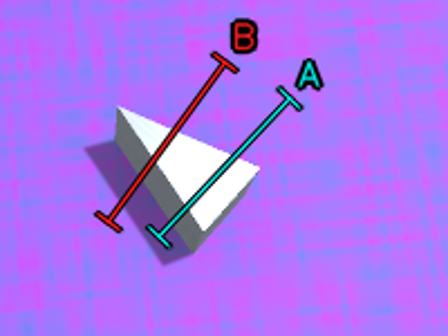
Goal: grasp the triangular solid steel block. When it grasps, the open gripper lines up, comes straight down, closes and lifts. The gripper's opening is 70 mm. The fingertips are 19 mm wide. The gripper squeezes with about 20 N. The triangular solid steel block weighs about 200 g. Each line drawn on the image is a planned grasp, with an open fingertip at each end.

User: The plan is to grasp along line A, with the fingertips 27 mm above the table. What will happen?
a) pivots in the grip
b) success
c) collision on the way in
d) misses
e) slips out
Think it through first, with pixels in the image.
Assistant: Open fingertips: (158, 236) and (289, 98)
Way in: clear.
The fingers overlap it by 4 mm from their tips.
Width at the pads: 29 mm
Once gripped, the pads press on it head-on.
Weight: about 200 g
Center of mass: (188, 182), 8 mm horizontally from the middle of where it's gripped
The pads can hold that.
Answer: b
